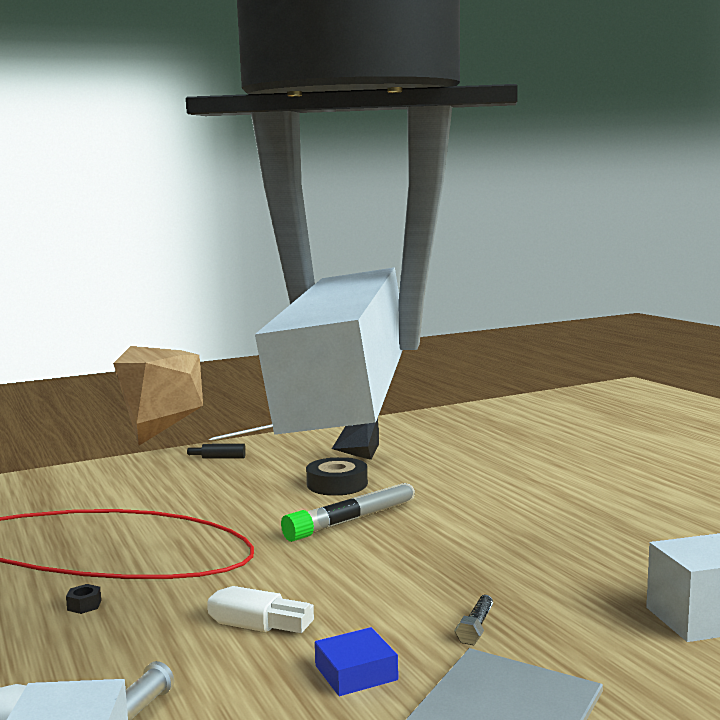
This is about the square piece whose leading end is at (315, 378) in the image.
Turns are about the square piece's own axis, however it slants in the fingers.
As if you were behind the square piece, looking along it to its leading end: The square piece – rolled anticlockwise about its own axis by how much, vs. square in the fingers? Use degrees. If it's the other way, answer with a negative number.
-8
